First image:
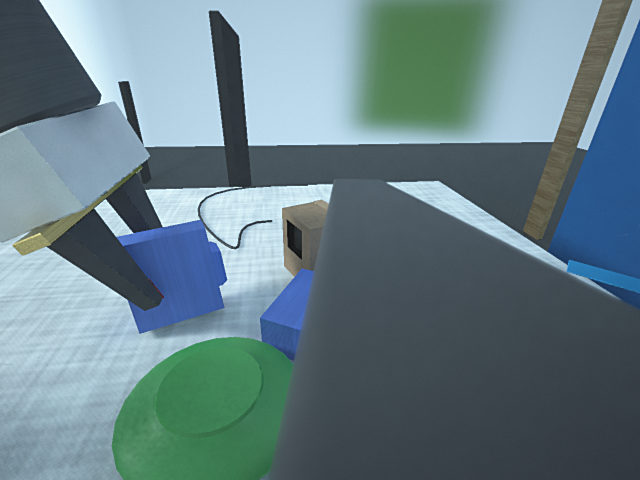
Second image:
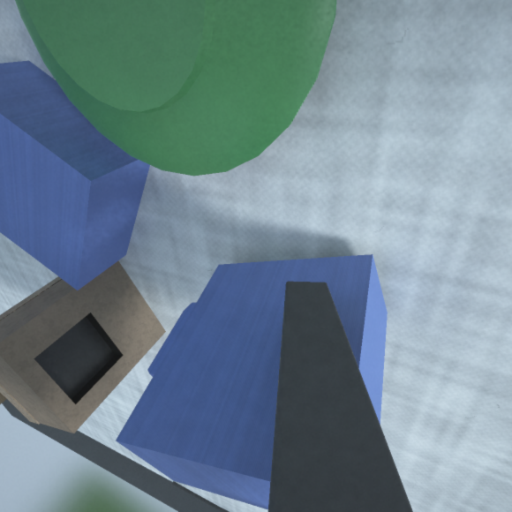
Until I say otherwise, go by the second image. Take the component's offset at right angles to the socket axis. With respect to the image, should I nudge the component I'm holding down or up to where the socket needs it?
down

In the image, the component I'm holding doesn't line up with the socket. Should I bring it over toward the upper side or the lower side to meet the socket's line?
lower

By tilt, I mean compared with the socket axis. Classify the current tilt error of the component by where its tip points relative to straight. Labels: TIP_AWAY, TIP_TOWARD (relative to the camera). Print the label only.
TIP_TOWARD

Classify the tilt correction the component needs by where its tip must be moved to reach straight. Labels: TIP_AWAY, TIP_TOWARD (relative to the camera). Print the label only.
TIP_AWAY

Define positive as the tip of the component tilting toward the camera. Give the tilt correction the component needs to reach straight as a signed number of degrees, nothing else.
-6.6

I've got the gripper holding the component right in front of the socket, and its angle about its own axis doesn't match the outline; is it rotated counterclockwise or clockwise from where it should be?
It's rotated 10.3° counterclockwise from where it should be.

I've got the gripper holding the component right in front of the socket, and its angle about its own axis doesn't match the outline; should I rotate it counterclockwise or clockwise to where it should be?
Rotate it 10.3° clockwise.

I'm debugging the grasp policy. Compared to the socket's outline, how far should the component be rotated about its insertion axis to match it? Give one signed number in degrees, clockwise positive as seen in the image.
10.3°

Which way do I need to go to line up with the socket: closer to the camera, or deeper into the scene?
Closer to the camera.

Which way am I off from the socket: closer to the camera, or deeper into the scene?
Deeper into the scene.

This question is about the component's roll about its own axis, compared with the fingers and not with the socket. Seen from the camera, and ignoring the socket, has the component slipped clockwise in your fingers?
No
